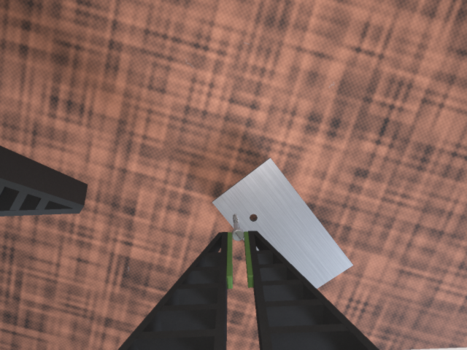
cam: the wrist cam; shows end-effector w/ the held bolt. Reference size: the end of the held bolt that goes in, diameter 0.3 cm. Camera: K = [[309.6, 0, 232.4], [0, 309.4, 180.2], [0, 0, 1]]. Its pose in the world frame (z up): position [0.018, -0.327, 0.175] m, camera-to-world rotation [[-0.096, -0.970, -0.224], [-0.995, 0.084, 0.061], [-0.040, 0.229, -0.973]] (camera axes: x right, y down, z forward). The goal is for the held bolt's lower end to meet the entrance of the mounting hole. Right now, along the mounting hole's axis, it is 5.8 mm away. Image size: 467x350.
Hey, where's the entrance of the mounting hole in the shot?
[253, 217]
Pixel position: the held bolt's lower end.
[235, 216]
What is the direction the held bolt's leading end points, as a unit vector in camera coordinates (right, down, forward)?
[-0.05, -0.30, 0.95]
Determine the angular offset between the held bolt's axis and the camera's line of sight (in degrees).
24°
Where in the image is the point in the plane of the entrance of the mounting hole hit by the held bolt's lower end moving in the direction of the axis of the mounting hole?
[235, 212]
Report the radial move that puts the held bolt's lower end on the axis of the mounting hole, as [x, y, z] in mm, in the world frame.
[-3.9, -9.5, 0.0]
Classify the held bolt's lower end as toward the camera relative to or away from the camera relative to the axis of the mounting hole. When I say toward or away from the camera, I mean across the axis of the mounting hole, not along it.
Toward
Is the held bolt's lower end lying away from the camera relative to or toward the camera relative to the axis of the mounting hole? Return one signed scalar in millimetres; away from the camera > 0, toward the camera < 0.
-3
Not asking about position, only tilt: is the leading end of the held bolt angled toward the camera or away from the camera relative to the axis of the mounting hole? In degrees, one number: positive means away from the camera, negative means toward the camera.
-4
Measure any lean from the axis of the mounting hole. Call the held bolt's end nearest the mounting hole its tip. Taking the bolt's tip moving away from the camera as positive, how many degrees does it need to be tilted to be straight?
4°
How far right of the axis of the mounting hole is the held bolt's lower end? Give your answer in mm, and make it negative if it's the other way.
-10
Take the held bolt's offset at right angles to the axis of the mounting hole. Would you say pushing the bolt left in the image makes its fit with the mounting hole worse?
Yes
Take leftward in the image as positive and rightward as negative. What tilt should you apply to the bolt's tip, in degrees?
-5°
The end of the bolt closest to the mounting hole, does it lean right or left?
It leans left.
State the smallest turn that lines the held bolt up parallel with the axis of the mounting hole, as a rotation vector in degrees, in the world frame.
[-5, 5, 0]
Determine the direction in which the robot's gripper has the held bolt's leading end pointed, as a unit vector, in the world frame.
[0.08, 0.09, -0.99]
